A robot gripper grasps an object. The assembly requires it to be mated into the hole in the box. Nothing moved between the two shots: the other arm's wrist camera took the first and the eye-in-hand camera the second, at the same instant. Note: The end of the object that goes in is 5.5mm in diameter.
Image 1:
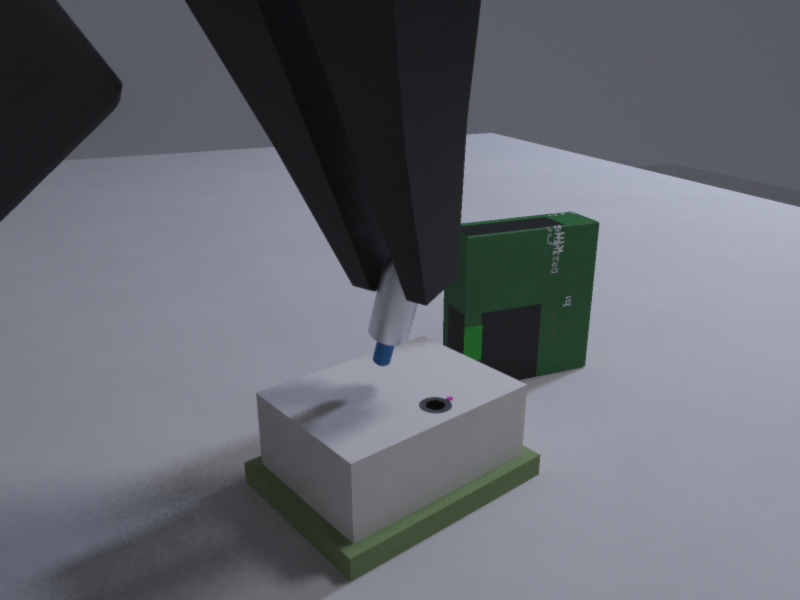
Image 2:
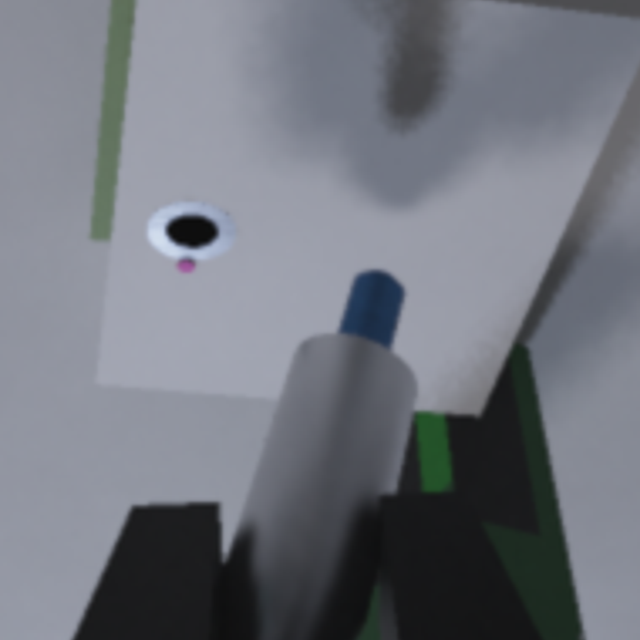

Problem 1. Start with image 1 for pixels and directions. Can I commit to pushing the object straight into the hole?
No. Tilt the object's back end 12 degrees to the left and 11 degrees away from the viewer, pivoting on its leading end. Move the object 16 mm to the right and 12 mm toward the viewer. Then guide it straight in.
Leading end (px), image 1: (380, 362)
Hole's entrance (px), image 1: (435, 405)
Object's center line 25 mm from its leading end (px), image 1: (398, 293)
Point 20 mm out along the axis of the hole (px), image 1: (436, 342)
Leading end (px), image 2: (380, 282)
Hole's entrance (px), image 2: (192, 231)
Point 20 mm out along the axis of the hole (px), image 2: (177, 399)
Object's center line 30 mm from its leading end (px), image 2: (299, 575)
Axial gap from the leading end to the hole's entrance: 8 mm
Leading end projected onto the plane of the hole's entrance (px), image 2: (375, 219)
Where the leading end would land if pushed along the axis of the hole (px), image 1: (381, 386)
